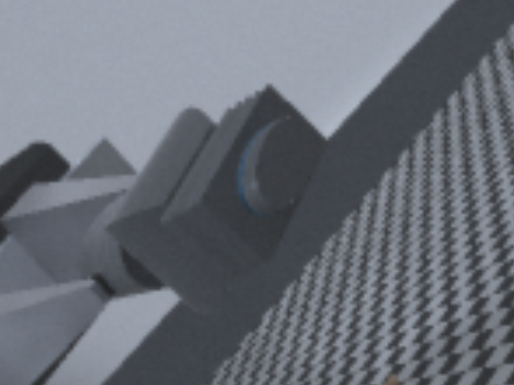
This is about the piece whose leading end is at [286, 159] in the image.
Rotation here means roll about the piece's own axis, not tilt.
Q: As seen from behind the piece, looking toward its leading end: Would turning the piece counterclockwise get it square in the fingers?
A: yes

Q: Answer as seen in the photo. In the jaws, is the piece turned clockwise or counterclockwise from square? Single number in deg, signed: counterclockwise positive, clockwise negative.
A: 7

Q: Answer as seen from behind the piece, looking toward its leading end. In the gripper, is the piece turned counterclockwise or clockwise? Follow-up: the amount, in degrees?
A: clockwise, 7°

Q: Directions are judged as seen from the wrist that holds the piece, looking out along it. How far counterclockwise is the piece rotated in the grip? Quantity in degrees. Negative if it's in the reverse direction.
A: -7
